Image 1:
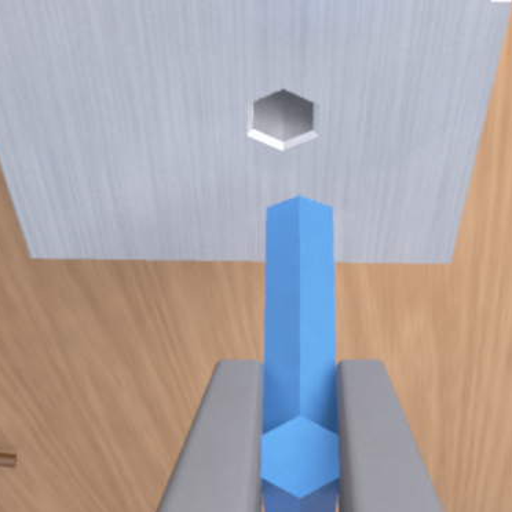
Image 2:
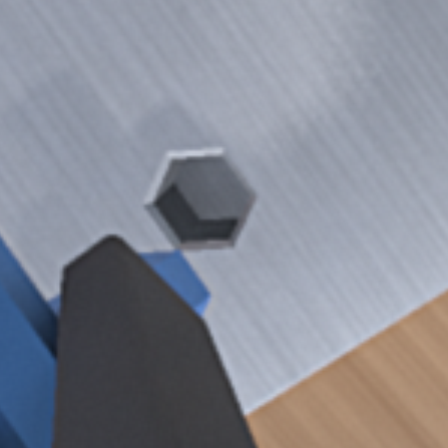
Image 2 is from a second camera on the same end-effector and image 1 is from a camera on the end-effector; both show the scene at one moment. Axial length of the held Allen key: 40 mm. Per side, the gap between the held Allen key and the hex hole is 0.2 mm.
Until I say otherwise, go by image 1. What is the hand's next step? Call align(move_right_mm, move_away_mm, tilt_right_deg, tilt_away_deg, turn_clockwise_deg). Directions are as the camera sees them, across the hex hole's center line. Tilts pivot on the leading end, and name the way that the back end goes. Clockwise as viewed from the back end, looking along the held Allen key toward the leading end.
align(-2.3, 3.8, 0, -5, 1)
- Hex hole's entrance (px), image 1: [282, 120]
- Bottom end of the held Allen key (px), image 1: [299, 215]
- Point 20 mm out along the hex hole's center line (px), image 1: [281, 231]
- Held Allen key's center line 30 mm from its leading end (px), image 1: [300, 432]
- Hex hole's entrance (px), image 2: [199, 200]
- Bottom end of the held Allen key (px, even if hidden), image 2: [160, 297]
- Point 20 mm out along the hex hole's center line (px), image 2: [156, 246]
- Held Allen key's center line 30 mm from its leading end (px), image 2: [50, 377]
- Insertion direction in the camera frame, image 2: [0.26, -0.29, 0.92]
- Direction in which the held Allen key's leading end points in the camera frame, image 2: [0.32, -0.22, 0.92]
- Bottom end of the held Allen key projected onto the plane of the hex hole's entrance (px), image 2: [203, 244]
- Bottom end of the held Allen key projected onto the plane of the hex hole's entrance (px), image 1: [299, 99]

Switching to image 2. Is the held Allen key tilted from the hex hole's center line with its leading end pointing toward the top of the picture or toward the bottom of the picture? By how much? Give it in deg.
Down, 3.8 degrees

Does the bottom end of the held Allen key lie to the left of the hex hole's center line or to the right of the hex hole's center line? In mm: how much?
Right, 1 mm
